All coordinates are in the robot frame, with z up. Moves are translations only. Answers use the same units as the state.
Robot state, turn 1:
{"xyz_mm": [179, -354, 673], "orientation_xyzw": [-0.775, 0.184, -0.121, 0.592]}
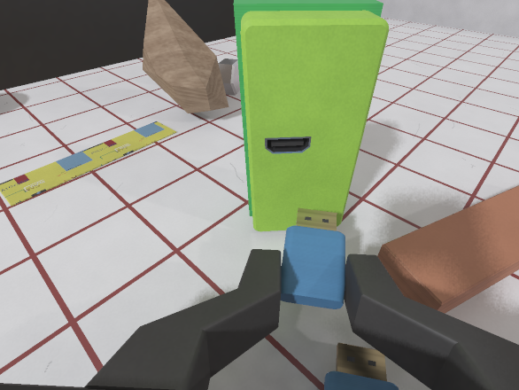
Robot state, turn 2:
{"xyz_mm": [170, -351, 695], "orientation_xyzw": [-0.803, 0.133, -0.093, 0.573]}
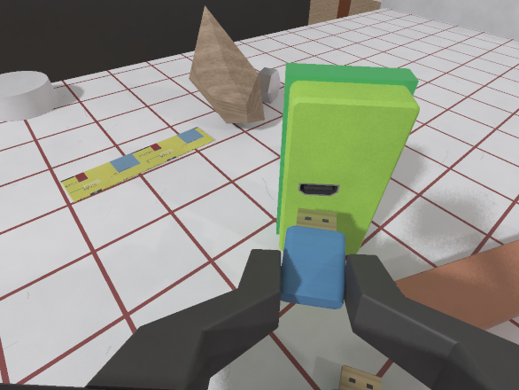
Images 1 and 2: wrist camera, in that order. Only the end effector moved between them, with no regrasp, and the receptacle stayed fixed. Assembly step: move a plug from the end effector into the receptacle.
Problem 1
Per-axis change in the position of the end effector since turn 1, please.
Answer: [-9, 3, 22]
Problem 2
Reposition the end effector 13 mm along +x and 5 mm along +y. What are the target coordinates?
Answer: [183, -346, 695]
